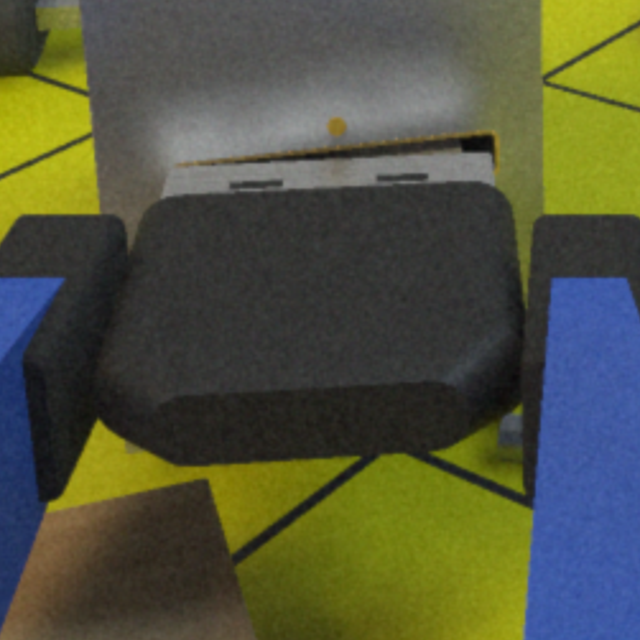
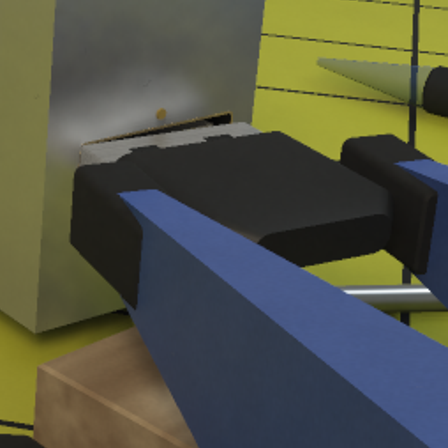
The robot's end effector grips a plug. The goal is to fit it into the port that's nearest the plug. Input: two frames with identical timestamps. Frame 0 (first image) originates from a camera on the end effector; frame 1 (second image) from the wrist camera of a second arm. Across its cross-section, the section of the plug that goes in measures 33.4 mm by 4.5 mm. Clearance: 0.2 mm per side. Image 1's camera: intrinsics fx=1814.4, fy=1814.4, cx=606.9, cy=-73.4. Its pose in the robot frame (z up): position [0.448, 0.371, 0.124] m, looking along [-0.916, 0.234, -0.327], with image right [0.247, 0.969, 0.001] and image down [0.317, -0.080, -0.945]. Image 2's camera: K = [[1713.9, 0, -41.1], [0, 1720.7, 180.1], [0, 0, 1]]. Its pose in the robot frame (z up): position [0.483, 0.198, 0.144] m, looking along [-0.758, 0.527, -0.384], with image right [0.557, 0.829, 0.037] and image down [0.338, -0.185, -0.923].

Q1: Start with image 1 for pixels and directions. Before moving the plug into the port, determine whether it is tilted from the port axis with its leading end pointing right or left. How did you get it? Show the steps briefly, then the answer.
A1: Leading end at (332, 178)
30 mm back along its center line: (319, 326)
If it were straight, that would be at (368, 327)
The difference has a component of 47.9 px left
At about 11.44 px/mm, that's 47.9 / 11.44 = 4.2 mm
Its back end leans asin(4.2 / 30) = 8° that way, so its leading end points right
Final answer: Right
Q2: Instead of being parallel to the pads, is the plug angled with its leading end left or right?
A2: Left
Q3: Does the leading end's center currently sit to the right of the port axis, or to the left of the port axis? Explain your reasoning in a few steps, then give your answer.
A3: Leading end at (332, 178), port at (338, 170)
Gap along the axis ≈ 2.6 mm
Pushed straight in, it lands at (329, 167)
Its miss has a component of 8.0 px left
Scale that way ≈ 9.6 px/mm
Offset = 8.0 / 9.6 = 0.8 mm
Final answer: Left
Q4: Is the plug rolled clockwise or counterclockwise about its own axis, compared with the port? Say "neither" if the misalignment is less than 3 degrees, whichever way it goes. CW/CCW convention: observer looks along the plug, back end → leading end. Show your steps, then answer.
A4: Across its leading end, its midline runs from (169, 185) to (492, 170)
Matched to the port, that would run from (169, 185) to (492, 170)
So it's rolled about 0°
Final answer: neither
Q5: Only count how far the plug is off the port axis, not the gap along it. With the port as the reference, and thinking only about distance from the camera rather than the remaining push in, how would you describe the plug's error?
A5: Closer to the camera than the target
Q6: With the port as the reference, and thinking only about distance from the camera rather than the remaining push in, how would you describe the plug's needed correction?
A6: Further from the camera
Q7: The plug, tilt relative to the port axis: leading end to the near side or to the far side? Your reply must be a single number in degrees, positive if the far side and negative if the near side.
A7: 2
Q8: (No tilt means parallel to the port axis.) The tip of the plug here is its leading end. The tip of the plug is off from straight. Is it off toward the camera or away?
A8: away
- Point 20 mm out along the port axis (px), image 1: (362, 262)
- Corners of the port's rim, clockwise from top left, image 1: (174, 167), (494, 132), (495, 173), (177, 209)
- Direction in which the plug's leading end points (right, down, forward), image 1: [-0.10, -0.31, 0.95]
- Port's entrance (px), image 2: (158, 141)
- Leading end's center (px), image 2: (163, 144)
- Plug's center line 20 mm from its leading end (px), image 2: (228, 185)
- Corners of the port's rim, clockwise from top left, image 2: (82, 145), (231, 112), (228, 137), (80, 172)
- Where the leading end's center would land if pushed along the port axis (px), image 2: (154, 140)
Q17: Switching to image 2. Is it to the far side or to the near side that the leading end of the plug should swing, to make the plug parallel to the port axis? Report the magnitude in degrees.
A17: 8 degrees to the near side
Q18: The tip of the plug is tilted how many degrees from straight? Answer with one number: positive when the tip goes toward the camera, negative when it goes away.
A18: -8°
